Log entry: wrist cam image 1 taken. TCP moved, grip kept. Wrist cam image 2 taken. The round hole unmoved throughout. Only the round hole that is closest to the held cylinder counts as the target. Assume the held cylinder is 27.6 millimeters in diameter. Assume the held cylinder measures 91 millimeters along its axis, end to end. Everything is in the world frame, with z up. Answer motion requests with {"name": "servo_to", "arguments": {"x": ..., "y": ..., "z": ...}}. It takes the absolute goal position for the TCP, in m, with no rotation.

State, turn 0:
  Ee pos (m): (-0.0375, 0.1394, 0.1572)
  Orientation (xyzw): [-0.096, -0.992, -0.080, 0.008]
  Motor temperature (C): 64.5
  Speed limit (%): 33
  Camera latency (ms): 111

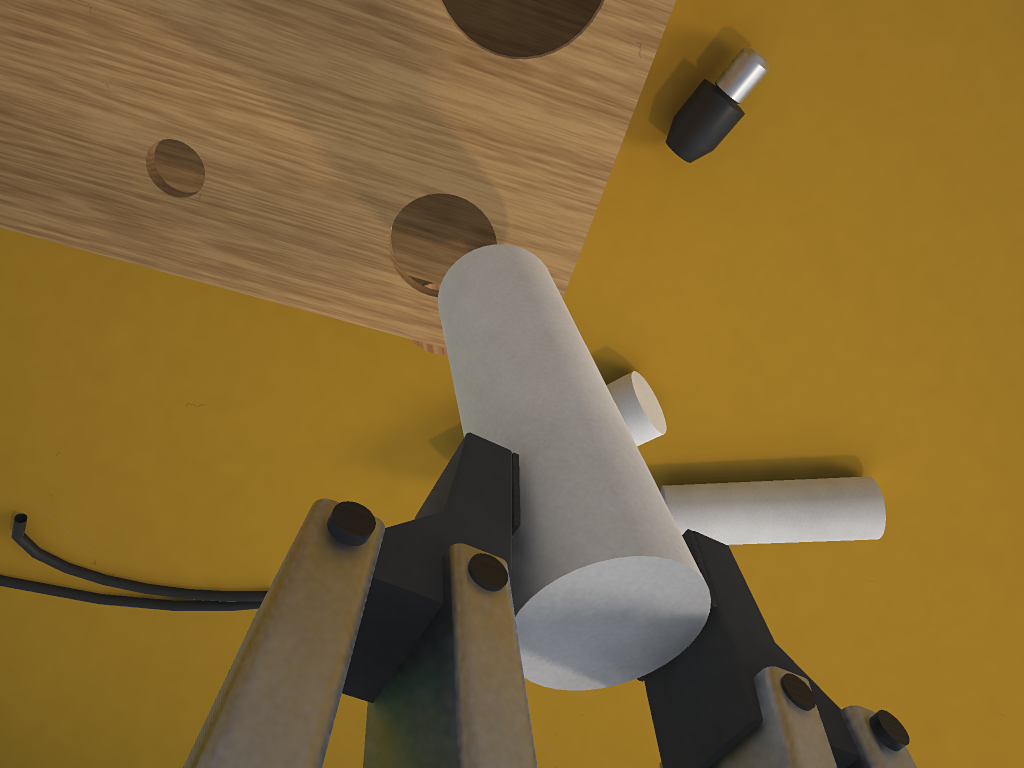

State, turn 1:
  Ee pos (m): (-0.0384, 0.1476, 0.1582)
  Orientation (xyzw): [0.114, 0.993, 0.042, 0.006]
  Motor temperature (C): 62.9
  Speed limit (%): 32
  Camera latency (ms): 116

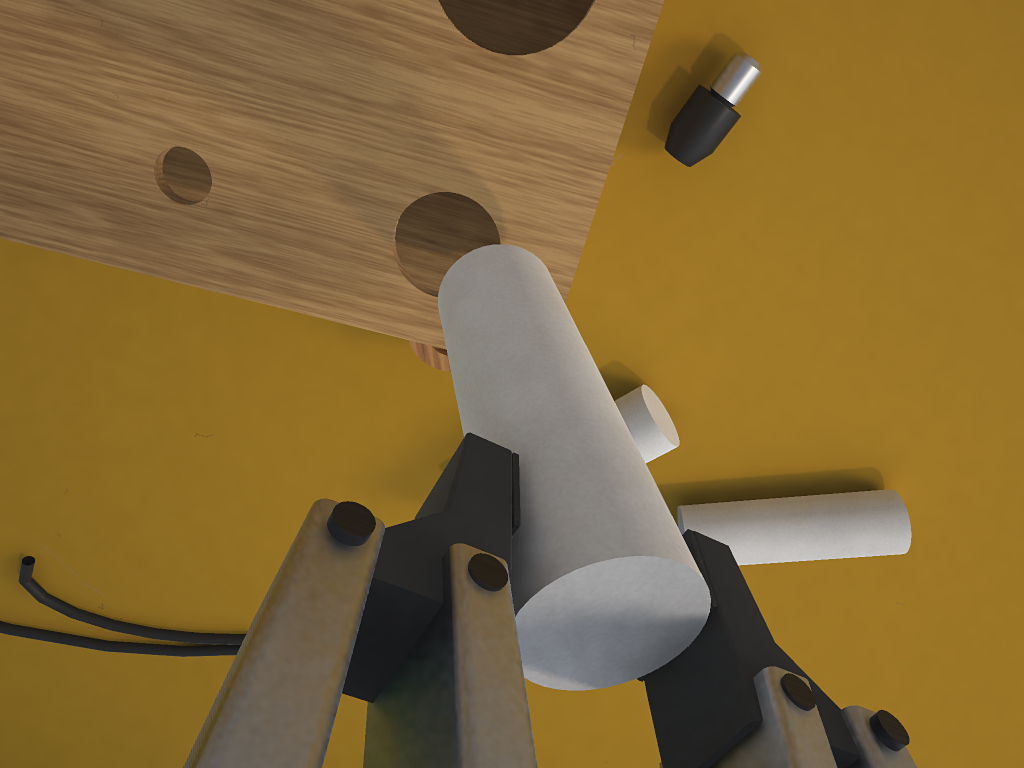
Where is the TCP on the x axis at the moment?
-0.0384 m
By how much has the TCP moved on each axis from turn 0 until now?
(-0.0009, 0.0082, 0.0010)
